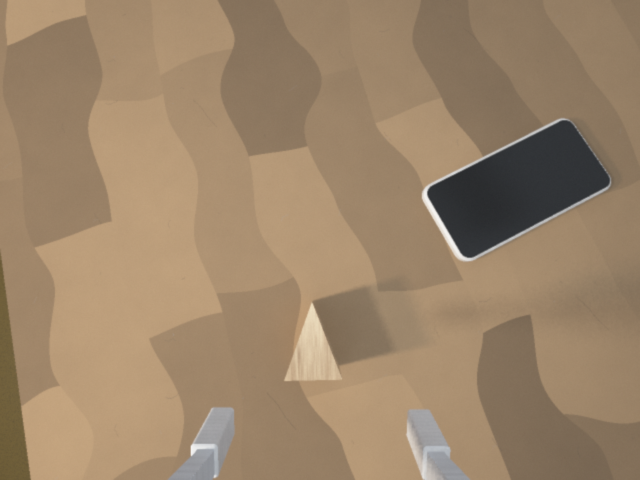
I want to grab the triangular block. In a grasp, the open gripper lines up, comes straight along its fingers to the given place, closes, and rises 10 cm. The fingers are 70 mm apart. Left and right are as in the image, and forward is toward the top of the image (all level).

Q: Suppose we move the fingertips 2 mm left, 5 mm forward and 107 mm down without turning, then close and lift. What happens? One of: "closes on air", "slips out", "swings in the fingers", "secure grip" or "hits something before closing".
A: secure grip

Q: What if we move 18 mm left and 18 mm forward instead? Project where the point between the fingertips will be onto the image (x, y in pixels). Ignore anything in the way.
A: (278, 374)

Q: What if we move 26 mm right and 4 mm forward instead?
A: (384, 412)
